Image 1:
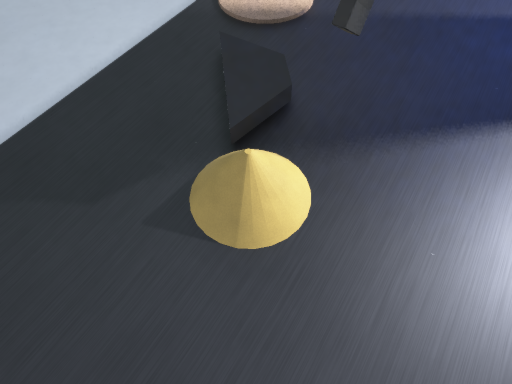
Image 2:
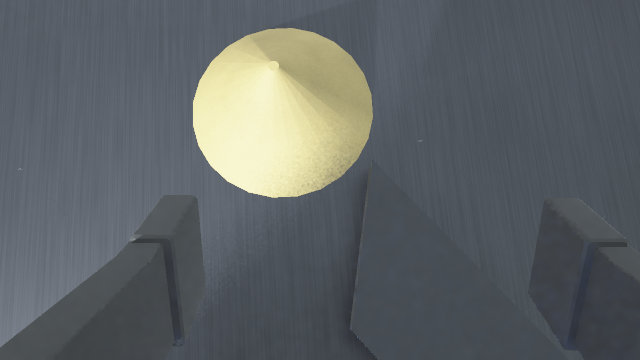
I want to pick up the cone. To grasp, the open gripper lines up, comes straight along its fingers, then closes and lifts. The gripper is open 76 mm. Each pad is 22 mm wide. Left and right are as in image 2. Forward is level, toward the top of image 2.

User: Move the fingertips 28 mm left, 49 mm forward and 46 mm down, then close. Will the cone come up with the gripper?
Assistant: No.

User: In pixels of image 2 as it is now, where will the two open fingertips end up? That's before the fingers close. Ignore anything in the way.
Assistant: [158, 116] and [382, 117]

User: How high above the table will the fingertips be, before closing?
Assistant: 35 mm

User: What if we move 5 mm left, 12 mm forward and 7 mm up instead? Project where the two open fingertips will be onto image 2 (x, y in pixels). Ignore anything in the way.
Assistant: [174, 189] and [516, 191]

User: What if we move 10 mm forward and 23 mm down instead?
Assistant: [223, 216] and [498, 218]

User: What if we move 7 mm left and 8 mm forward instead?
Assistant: [176, 211] and [503, 214]
